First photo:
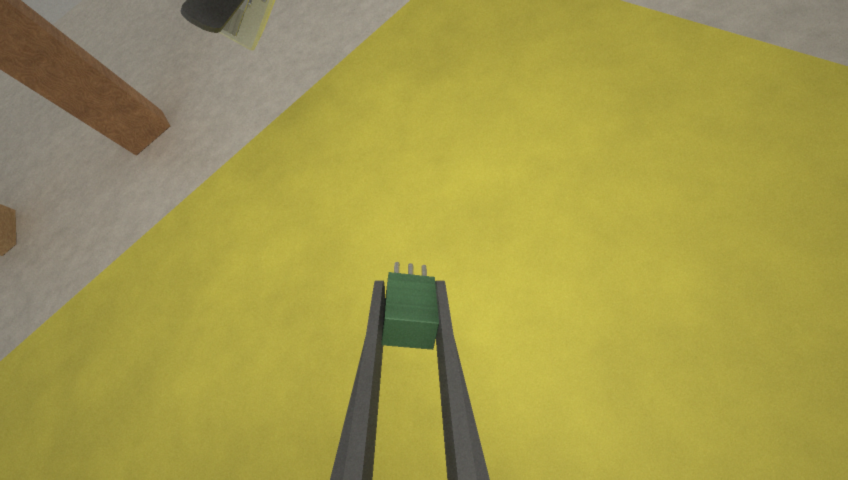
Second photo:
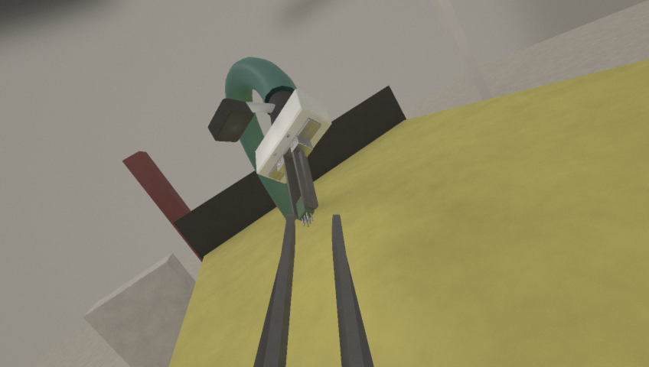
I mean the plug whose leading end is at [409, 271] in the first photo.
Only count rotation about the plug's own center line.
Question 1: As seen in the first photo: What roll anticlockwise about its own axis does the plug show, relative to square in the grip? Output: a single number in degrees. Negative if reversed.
-7.7
